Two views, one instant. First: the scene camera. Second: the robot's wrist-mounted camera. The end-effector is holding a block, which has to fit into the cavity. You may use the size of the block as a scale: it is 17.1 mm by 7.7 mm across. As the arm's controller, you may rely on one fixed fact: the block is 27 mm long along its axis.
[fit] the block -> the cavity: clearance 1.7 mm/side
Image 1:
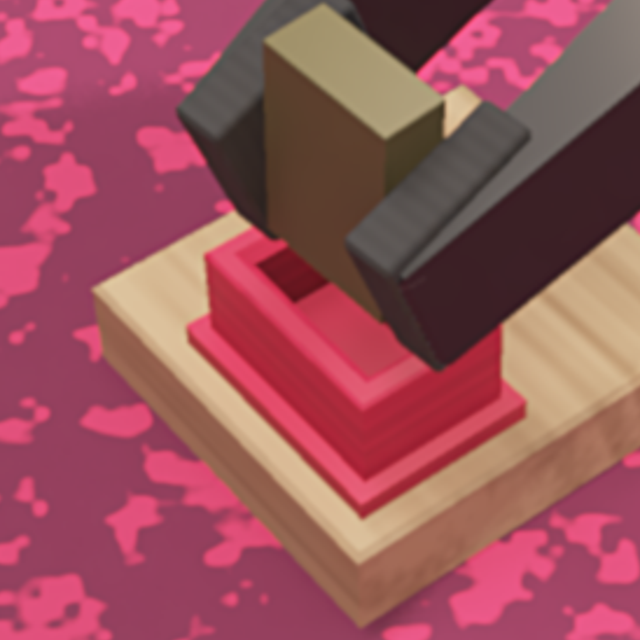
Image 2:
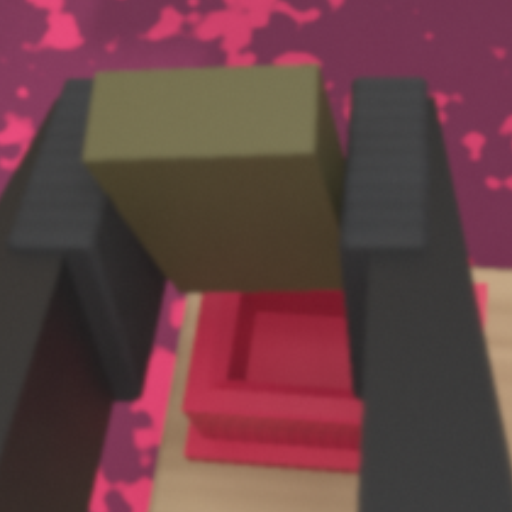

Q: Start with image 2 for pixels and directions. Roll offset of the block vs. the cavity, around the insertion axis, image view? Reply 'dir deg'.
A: ccw 5
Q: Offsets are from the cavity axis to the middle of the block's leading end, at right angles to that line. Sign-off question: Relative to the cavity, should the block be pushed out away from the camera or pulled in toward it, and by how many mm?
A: In toward the camera, 5.2 mm
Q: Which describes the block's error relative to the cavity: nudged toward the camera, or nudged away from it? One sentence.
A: It's nudged away from the camera.
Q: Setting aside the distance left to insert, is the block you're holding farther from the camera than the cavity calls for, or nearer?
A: Farther
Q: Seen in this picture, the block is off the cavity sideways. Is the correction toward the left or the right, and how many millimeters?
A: Toward the right, 3.3 mm
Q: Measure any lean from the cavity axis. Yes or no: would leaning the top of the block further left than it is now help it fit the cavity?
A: no
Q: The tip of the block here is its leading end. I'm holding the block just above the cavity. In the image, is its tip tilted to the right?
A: Yes
